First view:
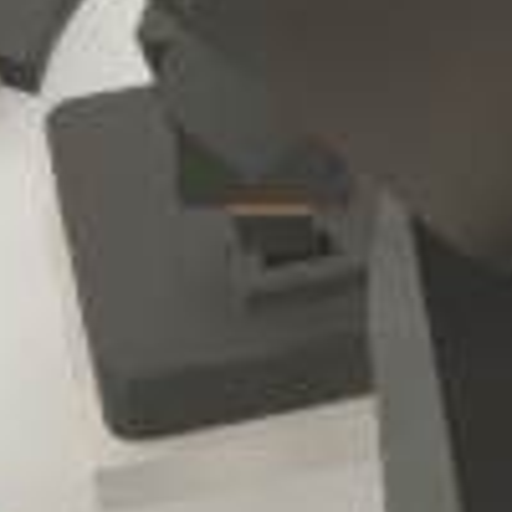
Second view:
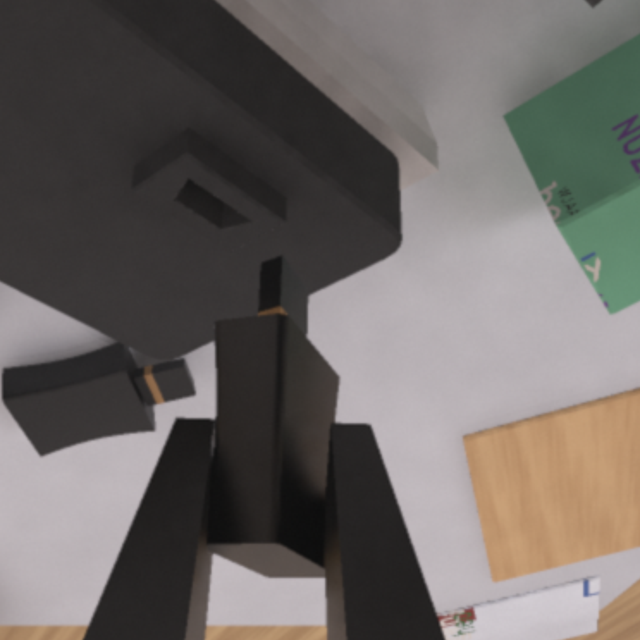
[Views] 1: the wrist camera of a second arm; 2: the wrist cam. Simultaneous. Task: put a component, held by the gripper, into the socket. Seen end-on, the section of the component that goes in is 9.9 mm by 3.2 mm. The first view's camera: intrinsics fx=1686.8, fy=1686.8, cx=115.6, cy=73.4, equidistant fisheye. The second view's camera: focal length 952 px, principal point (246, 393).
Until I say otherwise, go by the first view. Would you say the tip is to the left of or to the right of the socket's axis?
left
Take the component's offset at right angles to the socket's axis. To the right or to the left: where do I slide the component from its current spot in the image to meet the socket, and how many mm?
To the right, 2.2 mm
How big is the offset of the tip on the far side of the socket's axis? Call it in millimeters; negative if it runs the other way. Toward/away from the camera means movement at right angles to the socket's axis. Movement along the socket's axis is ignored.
-10.4
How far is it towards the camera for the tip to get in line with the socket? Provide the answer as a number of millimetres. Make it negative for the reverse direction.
-10.4
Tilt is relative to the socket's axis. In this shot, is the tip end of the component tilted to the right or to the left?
It's tilted to the right.
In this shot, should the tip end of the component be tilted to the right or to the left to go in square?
It should be tilted to the left.
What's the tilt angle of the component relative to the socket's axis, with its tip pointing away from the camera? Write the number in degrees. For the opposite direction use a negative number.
-4.6
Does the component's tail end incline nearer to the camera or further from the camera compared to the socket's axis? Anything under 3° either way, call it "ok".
further
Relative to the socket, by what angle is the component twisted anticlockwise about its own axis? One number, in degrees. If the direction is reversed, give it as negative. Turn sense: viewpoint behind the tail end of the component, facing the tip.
-23.0
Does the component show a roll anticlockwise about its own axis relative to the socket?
no
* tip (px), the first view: (281, 244)
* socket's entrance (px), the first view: (299, 249)
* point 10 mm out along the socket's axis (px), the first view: (298, 197)
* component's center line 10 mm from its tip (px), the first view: (269, 184)
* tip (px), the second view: (283, 273)
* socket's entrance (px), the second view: (209, 208)
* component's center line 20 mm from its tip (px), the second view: (277, 430)
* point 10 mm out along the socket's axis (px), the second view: (204, 271)
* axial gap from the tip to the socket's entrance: 12.5 mm
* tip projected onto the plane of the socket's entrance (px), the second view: (286, 193)
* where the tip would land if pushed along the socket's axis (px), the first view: (284, 310)
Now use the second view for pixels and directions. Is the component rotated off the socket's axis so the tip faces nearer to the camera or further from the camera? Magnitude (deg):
8.3° nearer
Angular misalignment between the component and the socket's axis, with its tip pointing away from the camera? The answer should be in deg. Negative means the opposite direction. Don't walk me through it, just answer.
-8.3
